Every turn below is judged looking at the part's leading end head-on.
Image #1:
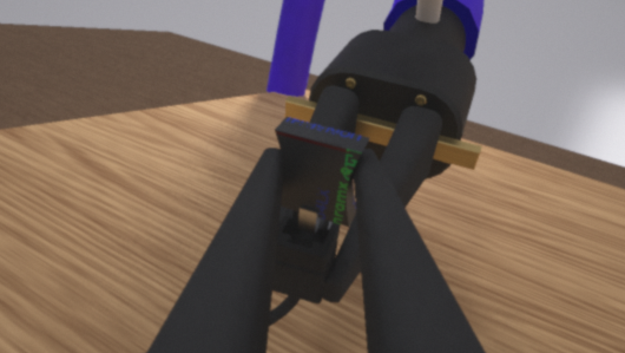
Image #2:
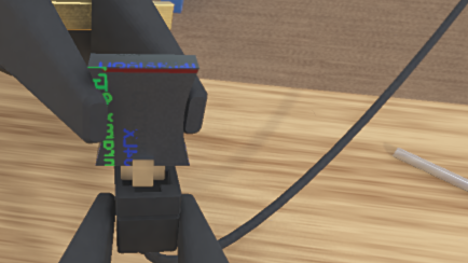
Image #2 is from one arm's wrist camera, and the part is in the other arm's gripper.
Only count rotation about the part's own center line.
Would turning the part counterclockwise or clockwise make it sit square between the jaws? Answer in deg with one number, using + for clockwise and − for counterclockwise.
20
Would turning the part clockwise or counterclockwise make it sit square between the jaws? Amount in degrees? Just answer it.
Clockwise, 20°
